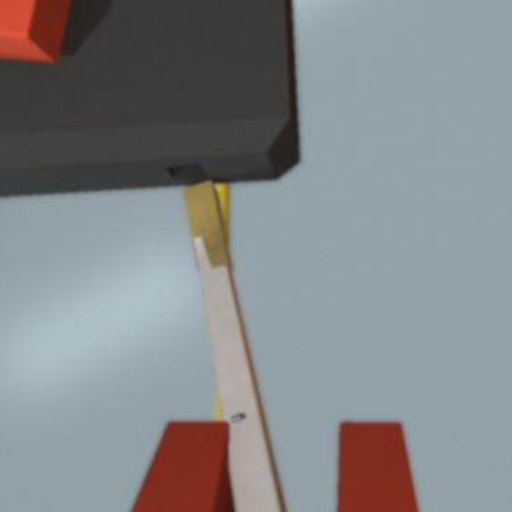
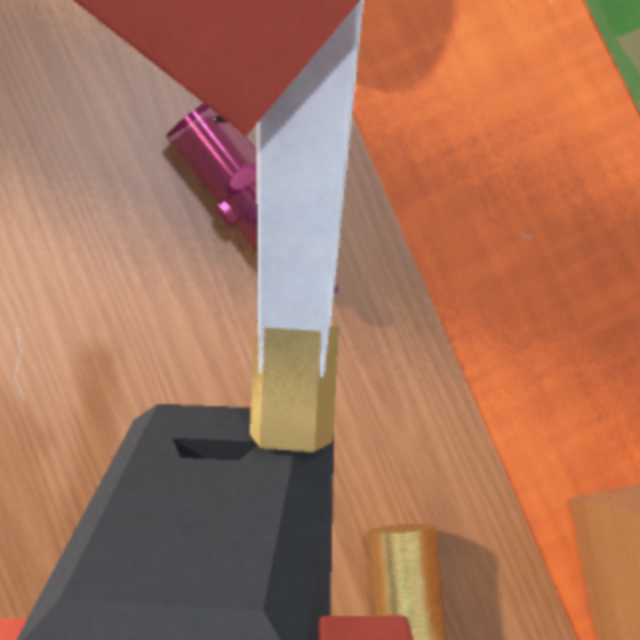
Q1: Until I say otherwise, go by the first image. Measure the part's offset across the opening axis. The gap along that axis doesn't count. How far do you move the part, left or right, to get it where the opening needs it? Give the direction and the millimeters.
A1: 1 mm left

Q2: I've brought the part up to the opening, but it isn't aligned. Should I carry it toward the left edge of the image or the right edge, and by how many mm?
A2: The left edge, 1 mm

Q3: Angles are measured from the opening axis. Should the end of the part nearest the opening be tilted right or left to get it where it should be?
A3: right

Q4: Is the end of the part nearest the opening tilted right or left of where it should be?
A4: left

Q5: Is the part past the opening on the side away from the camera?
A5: Yes

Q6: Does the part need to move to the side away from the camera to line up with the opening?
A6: No

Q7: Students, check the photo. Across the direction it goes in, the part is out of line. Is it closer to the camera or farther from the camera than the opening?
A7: Farther
